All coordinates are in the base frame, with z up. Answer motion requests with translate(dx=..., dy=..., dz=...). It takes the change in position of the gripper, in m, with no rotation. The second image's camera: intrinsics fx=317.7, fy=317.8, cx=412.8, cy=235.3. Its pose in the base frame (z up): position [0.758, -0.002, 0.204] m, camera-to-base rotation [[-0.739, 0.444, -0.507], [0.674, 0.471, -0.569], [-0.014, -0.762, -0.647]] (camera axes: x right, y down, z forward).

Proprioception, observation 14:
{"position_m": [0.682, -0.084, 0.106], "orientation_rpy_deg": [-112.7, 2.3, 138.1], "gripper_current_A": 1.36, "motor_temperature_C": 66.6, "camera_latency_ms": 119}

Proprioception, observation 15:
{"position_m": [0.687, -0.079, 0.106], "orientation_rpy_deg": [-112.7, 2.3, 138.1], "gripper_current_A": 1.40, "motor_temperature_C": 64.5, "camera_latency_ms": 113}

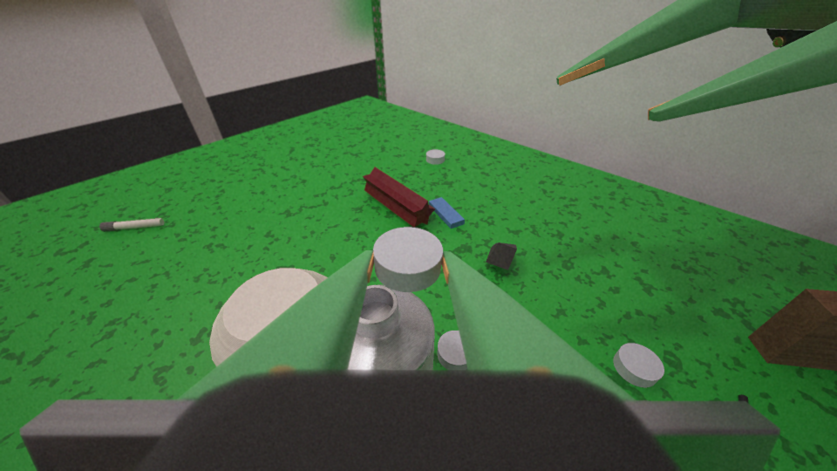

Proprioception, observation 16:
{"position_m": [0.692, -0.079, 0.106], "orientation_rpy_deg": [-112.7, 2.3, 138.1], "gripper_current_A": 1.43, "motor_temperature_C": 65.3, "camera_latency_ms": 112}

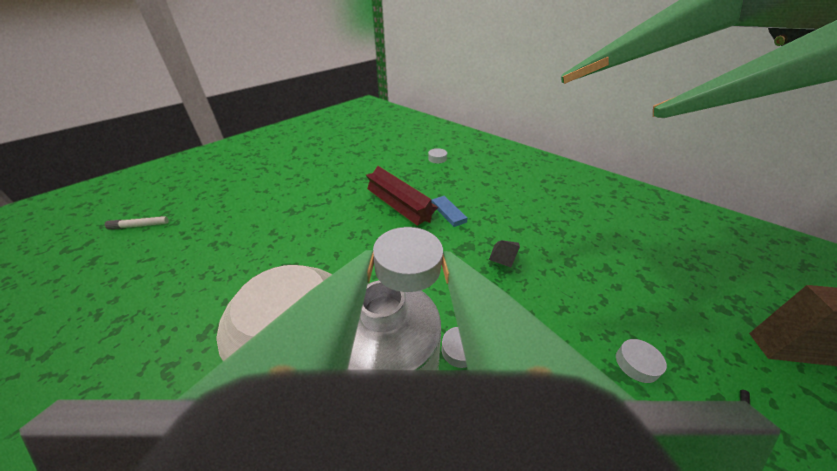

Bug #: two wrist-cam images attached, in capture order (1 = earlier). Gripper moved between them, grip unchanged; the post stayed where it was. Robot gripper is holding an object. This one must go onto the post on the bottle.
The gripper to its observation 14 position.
translate(dx=-0.010, dy=-0.005, dz=0.000)

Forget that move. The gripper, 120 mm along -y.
translate(dx=0.000, dy=-0.120, dz=0.000)

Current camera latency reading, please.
112 ms
